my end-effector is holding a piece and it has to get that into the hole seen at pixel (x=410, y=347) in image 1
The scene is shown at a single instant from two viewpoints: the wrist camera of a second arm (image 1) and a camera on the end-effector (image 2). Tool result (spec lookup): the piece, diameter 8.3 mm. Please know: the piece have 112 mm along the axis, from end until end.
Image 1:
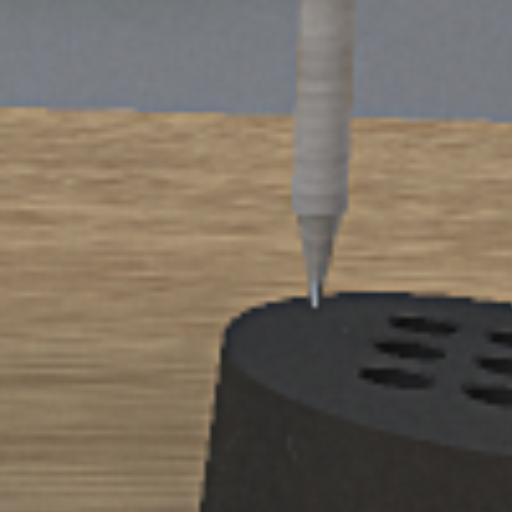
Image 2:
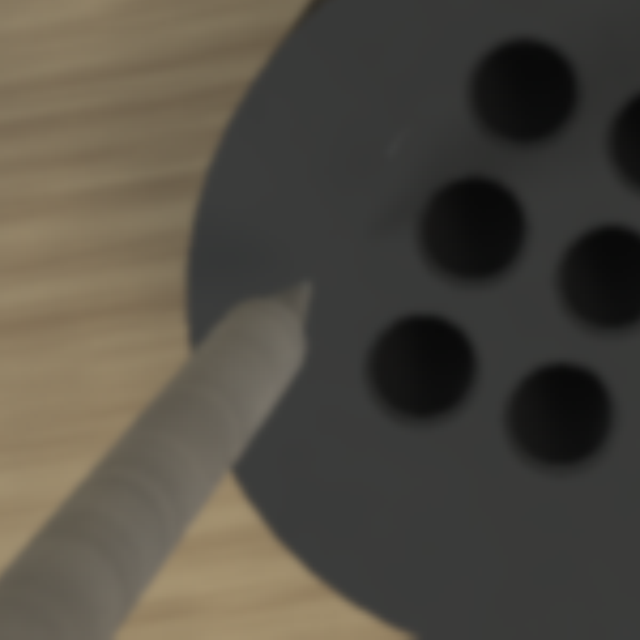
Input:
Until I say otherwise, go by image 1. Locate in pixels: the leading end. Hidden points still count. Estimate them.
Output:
(315,307)

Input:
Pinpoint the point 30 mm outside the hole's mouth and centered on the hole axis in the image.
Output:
(444,161)

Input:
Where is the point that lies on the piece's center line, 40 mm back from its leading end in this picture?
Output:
(326,47)

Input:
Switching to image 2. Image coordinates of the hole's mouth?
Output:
(473,231)

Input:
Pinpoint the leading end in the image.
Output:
(306,285)

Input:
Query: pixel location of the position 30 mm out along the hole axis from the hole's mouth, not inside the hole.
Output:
(445,375)

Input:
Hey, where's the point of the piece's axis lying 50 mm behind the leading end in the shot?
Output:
(105,544)

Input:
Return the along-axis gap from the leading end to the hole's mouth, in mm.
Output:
6.3 mm

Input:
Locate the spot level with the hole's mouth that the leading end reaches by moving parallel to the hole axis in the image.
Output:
(318,258)

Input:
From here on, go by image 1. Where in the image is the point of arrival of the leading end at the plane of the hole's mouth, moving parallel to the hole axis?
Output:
(309,345)

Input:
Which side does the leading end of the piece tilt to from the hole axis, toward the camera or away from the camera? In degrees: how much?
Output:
toward, 4°

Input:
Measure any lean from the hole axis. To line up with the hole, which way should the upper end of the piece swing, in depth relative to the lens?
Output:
Toward the lens

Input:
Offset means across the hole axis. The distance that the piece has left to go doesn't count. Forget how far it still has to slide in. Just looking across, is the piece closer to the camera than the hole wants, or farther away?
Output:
closer

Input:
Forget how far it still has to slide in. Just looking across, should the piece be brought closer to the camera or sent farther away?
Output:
farther away

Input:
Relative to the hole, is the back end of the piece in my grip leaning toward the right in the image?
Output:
No

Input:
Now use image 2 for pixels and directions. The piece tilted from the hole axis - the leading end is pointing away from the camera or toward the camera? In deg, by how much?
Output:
away, 3°

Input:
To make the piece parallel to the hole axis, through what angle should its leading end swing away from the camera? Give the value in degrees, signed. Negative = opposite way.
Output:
-3
